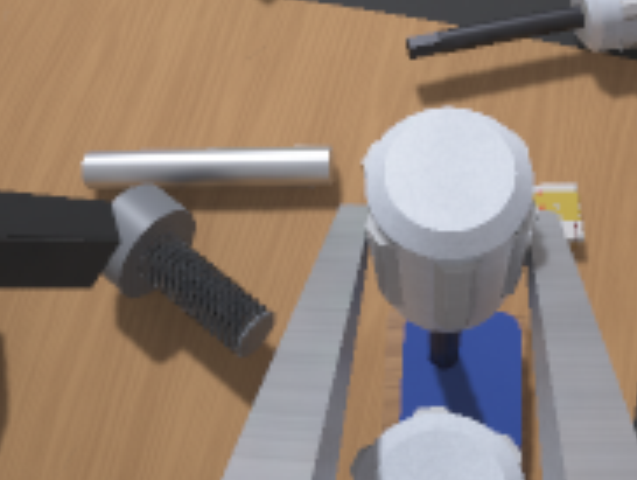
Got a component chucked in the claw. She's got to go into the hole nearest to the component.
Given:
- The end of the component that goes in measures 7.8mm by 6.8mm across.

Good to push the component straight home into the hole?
Yes. It's lined up and straight, so guide it straight in.

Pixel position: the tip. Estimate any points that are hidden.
(444, 351)

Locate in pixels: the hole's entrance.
(444, 353)

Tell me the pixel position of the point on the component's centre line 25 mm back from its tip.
(445, 323)

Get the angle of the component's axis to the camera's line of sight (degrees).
15

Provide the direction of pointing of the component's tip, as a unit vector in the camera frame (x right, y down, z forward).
[-0.01, 0.41, 0.91]

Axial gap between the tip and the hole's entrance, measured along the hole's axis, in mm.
Unclear when looking along the axis: probably 0 to 12 mm. A side view would help.

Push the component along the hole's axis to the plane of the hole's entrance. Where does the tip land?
(444, 353)
